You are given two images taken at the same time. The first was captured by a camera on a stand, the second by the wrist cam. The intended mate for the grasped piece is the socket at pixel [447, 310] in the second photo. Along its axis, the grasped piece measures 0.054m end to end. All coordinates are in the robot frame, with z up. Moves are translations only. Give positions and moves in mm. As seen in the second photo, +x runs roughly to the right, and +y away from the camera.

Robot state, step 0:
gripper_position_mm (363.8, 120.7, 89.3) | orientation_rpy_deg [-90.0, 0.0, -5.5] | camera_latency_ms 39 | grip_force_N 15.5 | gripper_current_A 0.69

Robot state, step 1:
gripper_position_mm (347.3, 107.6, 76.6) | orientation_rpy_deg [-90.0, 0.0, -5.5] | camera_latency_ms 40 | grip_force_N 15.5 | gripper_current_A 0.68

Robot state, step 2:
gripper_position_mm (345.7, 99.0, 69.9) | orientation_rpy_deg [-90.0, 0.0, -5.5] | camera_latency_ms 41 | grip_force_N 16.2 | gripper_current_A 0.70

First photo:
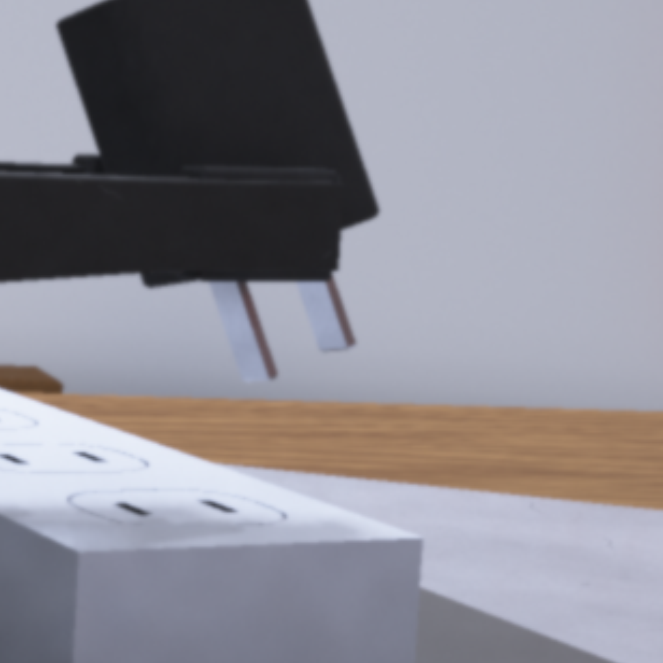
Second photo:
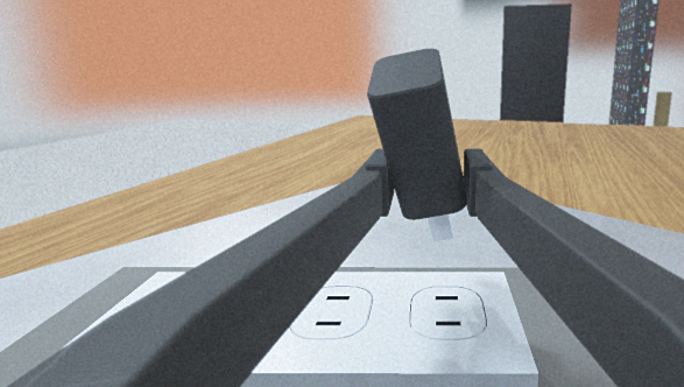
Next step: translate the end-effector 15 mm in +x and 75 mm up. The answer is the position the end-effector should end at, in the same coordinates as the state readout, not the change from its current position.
(360.7, 99.0, 144.9)

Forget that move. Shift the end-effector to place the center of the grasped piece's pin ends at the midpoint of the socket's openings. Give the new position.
(344.9, 80.6, 51.4)
